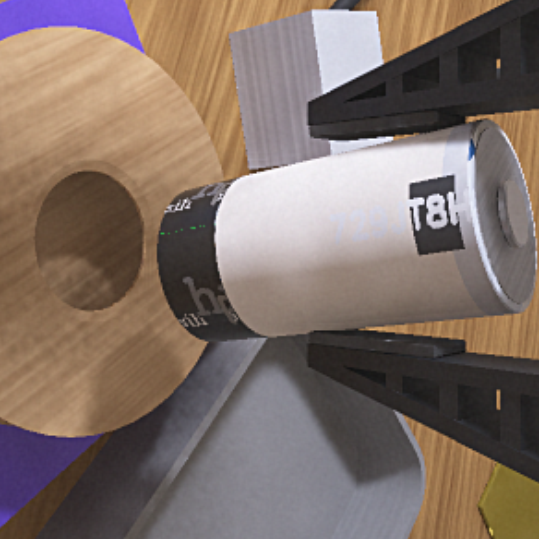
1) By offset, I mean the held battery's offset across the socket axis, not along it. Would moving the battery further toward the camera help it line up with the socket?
Yes
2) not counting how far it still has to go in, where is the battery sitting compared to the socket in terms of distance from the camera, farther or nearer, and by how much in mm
farther, 2.7 mm
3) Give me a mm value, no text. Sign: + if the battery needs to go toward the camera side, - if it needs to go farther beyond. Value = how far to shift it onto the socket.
2.7
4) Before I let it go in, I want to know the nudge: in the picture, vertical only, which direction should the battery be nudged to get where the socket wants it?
Up
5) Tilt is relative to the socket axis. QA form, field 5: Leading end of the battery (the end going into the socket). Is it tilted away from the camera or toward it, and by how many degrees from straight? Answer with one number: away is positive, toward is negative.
-7.3°
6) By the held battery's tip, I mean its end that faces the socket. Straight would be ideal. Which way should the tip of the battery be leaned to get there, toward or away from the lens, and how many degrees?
Away from the lens, 7.3°
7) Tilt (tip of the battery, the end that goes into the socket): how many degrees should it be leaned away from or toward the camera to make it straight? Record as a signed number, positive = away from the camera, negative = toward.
7.3°
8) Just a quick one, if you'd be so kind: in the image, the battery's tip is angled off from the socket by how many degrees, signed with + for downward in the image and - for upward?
+6.8°
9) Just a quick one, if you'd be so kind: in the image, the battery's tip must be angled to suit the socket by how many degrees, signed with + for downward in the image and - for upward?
-6.8°
